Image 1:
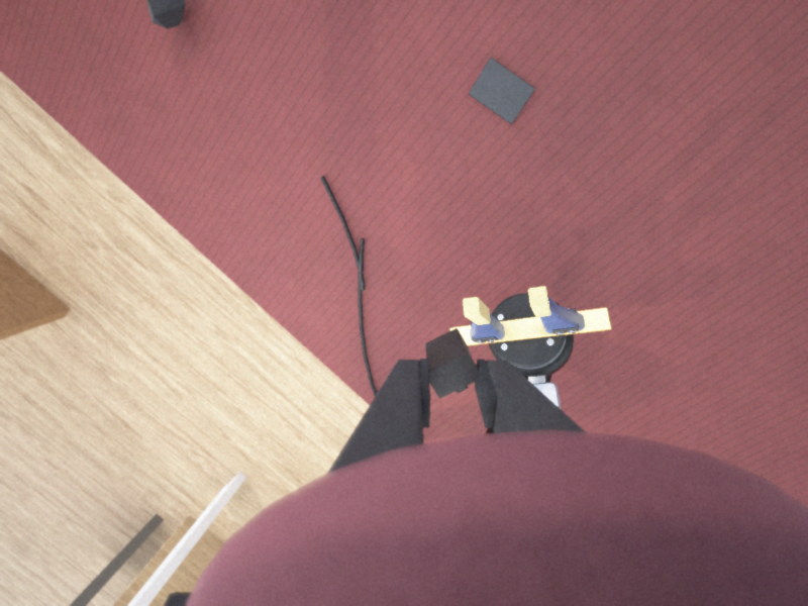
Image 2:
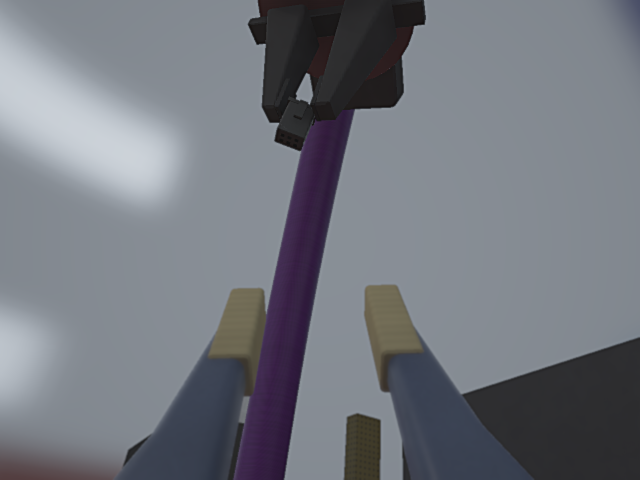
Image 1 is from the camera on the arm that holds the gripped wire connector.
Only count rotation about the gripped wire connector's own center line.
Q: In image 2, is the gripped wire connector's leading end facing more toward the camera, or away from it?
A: toward
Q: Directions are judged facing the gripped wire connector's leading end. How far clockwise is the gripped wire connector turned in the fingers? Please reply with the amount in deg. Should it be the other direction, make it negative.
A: 30
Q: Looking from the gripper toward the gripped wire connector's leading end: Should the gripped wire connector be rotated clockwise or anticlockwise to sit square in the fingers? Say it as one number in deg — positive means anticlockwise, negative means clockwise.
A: -30
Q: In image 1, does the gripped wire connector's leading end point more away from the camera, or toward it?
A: away
